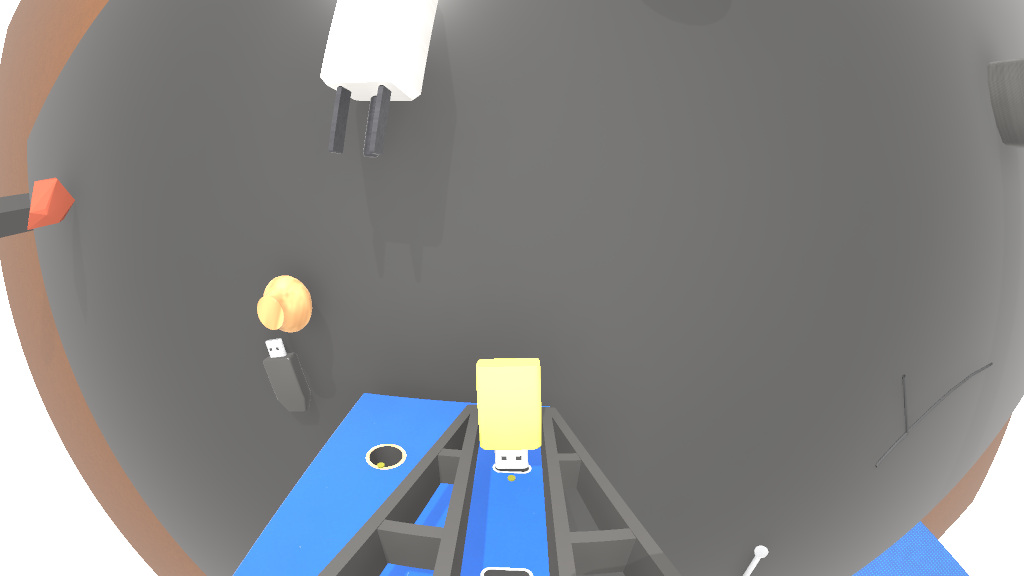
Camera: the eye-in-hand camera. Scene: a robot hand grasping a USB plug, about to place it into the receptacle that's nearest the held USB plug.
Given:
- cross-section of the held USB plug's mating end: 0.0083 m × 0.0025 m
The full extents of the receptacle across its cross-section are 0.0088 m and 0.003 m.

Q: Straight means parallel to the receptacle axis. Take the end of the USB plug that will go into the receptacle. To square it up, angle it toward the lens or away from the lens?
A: Away from the lens
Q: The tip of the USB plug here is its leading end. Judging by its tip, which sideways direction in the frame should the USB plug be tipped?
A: Left
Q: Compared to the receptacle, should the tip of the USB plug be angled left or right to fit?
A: Left.
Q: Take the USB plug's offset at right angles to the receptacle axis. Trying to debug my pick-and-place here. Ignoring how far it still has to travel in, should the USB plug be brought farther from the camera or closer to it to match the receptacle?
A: Farther
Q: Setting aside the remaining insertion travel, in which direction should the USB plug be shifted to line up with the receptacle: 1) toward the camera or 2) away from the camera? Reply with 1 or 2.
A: 2
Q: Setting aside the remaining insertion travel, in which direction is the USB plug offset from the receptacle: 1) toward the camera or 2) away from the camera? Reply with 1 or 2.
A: 1
